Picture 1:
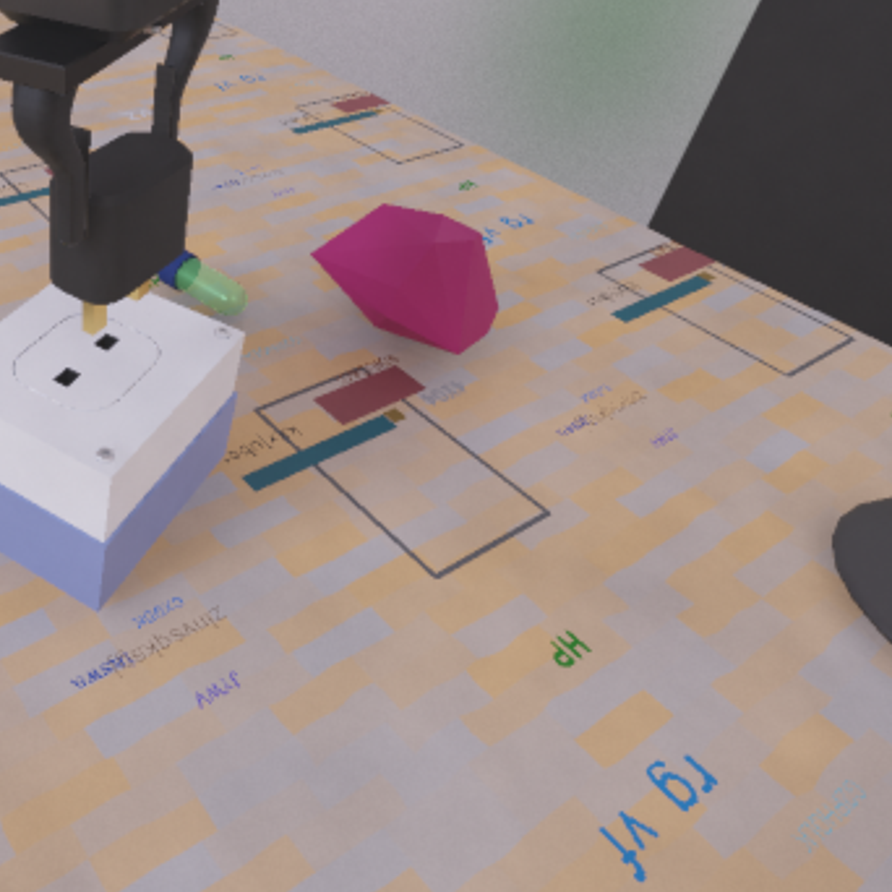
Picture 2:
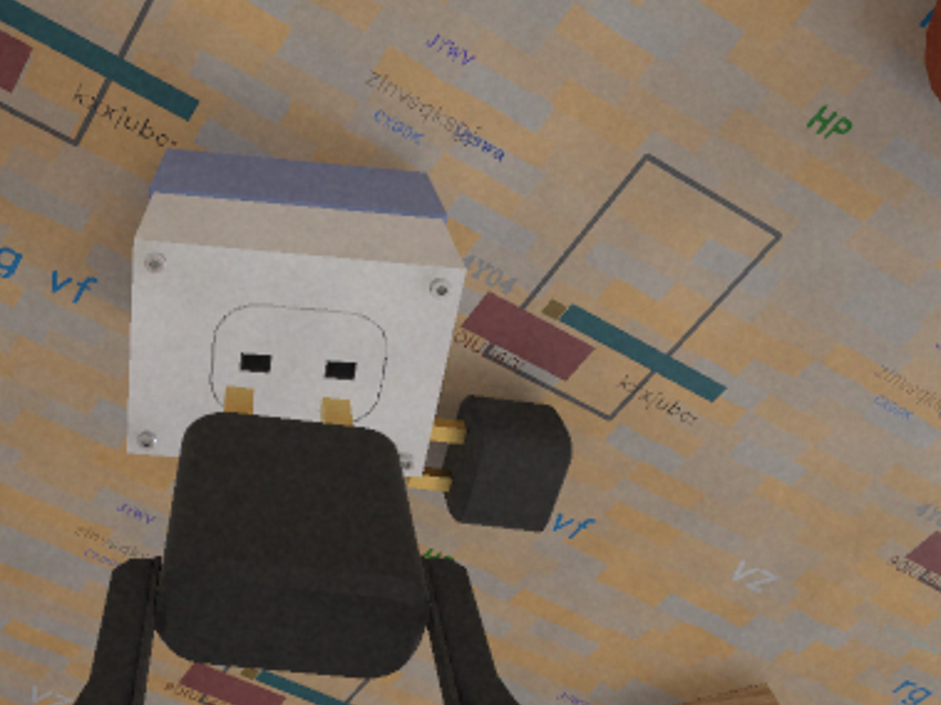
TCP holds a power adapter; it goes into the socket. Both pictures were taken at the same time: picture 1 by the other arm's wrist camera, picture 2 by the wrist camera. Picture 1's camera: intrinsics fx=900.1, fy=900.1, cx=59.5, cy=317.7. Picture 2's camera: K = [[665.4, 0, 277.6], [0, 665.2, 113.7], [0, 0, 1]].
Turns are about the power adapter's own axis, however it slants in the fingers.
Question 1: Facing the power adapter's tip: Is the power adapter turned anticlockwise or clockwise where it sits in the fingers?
Anticlockwise
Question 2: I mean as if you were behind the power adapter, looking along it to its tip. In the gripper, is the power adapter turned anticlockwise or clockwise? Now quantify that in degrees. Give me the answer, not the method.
7° clockwise
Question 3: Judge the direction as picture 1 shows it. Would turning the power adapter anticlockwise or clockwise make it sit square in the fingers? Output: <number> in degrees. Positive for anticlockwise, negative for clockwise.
7
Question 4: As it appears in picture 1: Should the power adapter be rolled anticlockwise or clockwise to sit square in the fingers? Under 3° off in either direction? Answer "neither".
Anticlockwise
